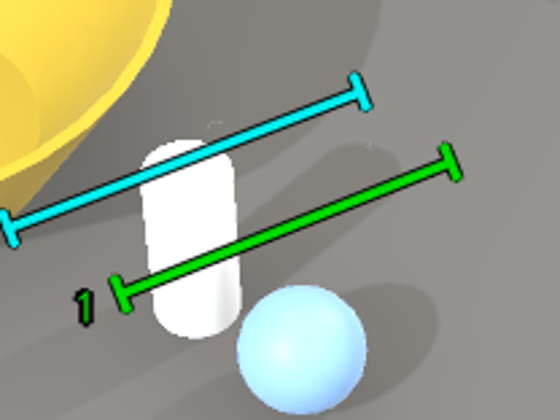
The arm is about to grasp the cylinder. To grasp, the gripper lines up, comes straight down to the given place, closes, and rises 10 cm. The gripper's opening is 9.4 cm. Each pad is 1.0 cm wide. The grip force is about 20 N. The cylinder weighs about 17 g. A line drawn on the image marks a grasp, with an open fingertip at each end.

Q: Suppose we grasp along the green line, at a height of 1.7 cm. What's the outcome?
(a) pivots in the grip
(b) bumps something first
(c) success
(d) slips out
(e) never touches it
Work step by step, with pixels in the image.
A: Open fingertips: (120, 294) and (450, 162)
Way in: clear.
The fingers overlap it by 3.3 cm from their tips.
Width at the pads: 2.1 cm
Once gripped, the pads press on it head-on.
Weight: about 17 g
Center of mass: (192, 241), 0.1 cm horizontally from the middle of where it's gripped
The pads can hold that.
Answer: c
